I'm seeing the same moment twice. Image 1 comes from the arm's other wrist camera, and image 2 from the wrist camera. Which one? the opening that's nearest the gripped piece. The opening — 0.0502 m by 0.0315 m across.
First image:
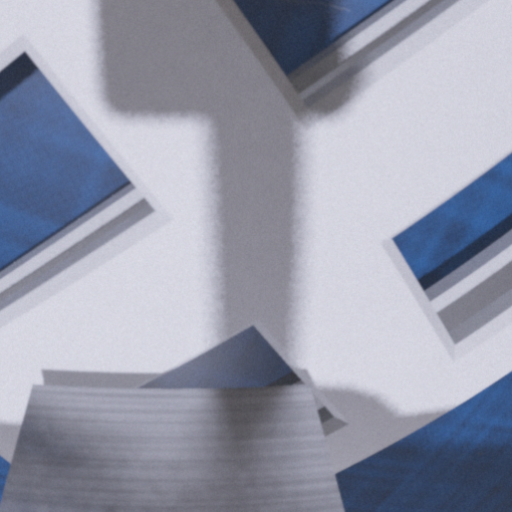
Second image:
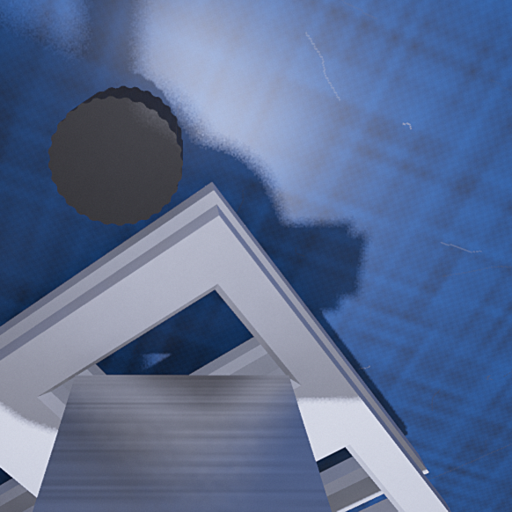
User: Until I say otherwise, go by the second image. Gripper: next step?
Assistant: Roll the gripped piece 36.4° counterclockwise, as seen from its back end. Shift the gripped piece 3.4 mm left and 4.6 mm toward the camera. Then push it straight in.

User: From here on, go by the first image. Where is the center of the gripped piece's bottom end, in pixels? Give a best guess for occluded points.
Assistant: (171, 439)

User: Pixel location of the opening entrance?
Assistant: (188, 438)

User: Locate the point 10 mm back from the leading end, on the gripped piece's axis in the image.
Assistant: (171, 480)

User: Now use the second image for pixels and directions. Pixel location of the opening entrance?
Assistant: (168, 391)

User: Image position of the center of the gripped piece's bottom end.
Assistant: (182, 421)

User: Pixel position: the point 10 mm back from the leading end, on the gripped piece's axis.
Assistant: (182, 461)

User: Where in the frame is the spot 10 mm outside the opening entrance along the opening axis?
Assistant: (166, 427)

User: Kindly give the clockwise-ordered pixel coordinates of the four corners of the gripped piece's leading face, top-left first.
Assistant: (80, 375), (283, 375), (274, 462), (89, 462)

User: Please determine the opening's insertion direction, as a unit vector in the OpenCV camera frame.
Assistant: [0.00, -0.32, 0.95]

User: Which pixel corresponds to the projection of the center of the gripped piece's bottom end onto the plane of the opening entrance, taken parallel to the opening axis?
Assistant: (182, 405)

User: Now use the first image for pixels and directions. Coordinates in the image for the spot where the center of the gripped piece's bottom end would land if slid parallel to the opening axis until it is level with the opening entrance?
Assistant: (171, 423)

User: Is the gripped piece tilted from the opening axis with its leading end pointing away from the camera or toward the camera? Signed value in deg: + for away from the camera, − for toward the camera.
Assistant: 0.0
